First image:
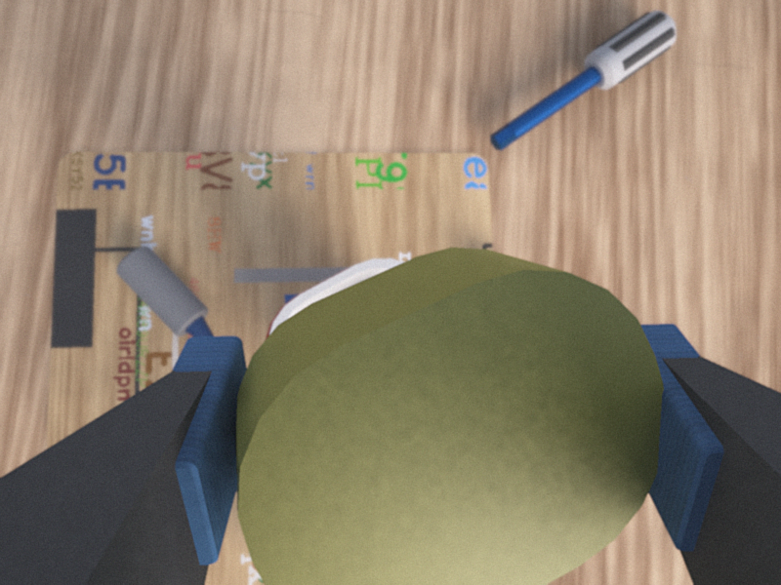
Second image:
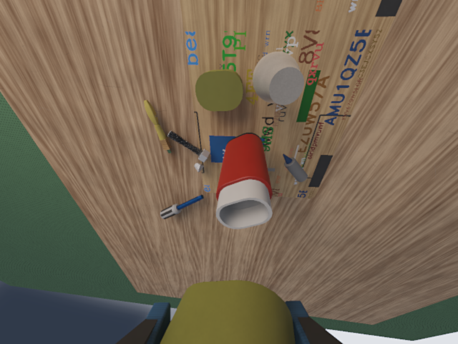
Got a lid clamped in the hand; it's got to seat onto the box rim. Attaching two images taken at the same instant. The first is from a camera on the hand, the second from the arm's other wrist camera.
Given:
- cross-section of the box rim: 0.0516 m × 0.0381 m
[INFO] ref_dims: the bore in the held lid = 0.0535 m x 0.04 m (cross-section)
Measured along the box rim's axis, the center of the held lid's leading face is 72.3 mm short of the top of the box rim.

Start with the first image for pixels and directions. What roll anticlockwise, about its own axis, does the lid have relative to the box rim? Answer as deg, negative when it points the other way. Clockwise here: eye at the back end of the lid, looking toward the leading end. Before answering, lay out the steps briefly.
Across its leading end, its midline runs from (251,475) to (561,325)
Matched to the box rim, that would run from (257,486) to (557,314)
So it's rolled about 4° clockwise
Answer: -4
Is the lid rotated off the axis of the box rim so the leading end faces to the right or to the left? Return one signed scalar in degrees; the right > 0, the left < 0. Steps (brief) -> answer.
Leading end at (413,397)
20 mm back along its center line: (456,449)
If it were straight, that would be at (432,403)
The difference has a component of 24.9 px to the right
At about 7.64 px/mm, that's 24.9 / 7.64 = 3.3 mm
Its back end leans asin(3.3 / 20) = 9° that way, so its leading end points to the left
Answer: -9
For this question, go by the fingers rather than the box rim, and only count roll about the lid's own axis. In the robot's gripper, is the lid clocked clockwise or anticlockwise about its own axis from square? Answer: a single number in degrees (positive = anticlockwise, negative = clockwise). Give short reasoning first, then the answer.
Across its leading end, its midline runs from (251,475) to (561,325)
Square in the fingers, that would run from (235,418) to (568,378)
So it's rolled about 20° anticlockwise
Answer: 20
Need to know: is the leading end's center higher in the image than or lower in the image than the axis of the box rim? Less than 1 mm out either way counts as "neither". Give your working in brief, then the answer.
Leading end at (413,397), box rim at (360,339)
Gap along the axis ≈ 72.3 mm
Pushed straight on, it lands at (379,387)
Its miss has a component of 48.0 px toward the bottom of the picture
Scale that way ≈ 3.64 px/mm
Offset = 48.0 / 3.64 = 13.2 mm
Answer: Lower
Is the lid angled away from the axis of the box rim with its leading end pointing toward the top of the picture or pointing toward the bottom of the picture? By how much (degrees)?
Up, 17 degrees
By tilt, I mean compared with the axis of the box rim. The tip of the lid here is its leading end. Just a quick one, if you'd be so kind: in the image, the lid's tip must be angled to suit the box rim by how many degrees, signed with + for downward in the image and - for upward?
+17°
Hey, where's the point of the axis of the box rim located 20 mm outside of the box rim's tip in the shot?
(364,334)
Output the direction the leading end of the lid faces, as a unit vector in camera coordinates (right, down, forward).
[-0.25, -0.18, 0.95]
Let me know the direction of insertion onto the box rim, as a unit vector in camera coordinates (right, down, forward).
[-0.09, 0.13, 0.99]
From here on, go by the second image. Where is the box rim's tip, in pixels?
(243,214)
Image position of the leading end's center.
(233,312)
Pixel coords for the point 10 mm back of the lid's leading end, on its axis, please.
(229,337)
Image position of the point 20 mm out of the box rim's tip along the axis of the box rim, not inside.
(243,234)
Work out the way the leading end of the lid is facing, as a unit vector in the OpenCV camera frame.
[0.23, -0.30, 0.93]
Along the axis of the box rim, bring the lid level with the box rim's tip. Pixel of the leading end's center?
(238,204)
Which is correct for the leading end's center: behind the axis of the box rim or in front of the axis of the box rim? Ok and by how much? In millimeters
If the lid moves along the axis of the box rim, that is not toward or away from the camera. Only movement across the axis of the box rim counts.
In front, 13.5 mm
